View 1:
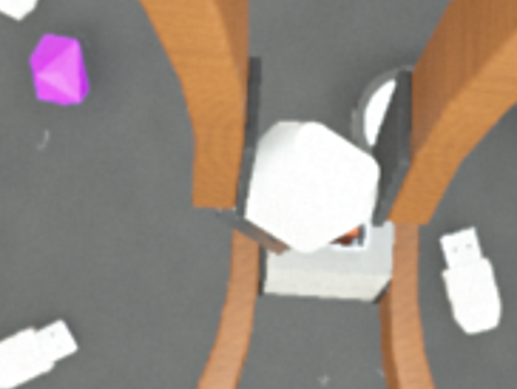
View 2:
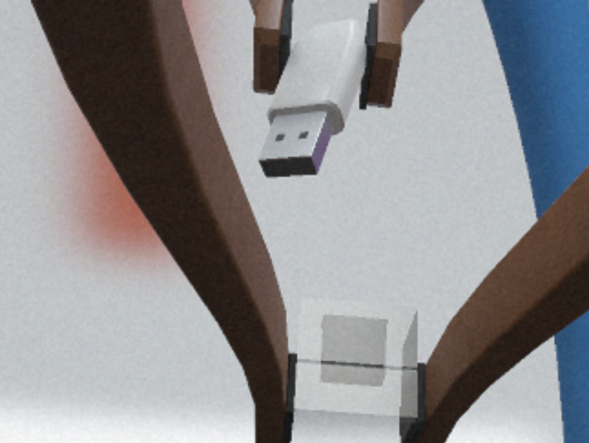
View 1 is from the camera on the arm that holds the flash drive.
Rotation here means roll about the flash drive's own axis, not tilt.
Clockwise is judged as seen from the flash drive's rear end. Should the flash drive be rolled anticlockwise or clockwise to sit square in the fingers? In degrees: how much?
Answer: 24 degrees anticlockwise
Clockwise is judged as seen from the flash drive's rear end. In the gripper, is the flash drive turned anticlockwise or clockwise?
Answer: clockwise
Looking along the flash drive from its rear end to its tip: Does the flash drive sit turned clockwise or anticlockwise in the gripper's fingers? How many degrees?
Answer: 24 degrees clockwise
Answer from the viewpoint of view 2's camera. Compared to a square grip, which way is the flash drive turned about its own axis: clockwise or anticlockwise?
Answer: anticlockwise
